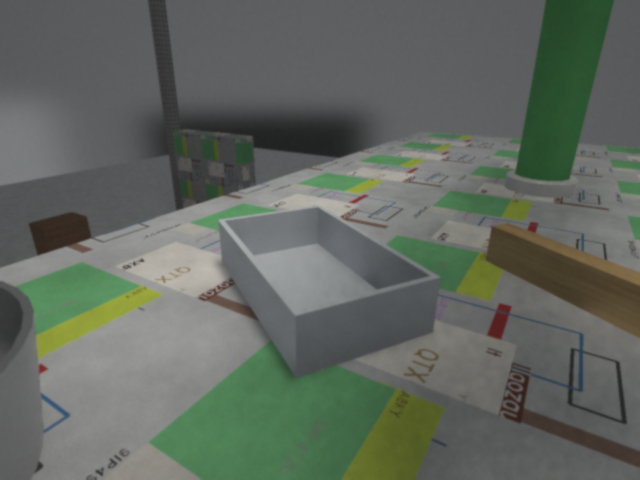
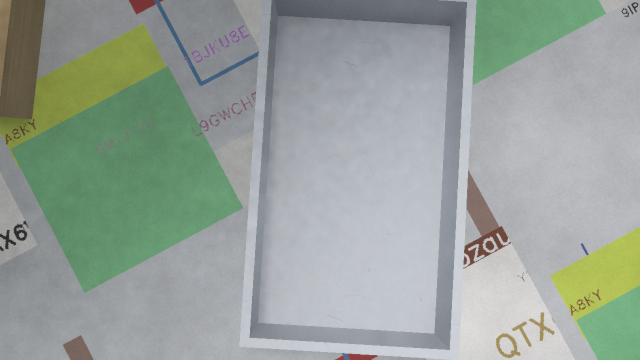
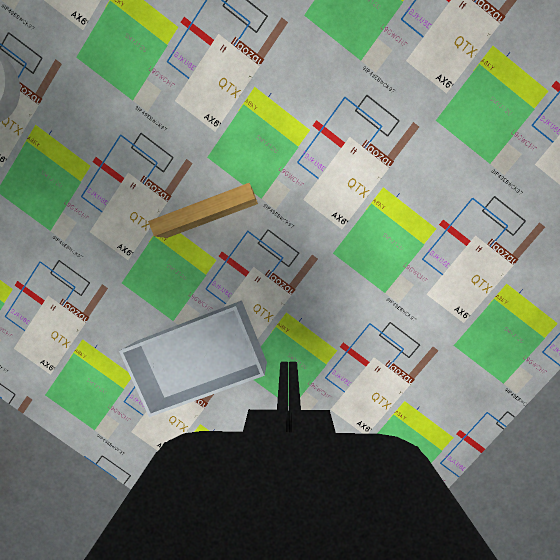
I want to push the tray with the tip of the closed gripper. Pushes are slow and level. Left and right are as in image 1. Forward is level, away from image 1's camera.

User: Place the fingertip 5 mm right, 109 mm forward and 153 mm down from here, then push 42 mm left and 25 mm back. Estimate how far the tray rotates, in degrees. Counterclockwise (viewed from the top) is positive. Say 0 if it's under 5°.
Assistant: -22
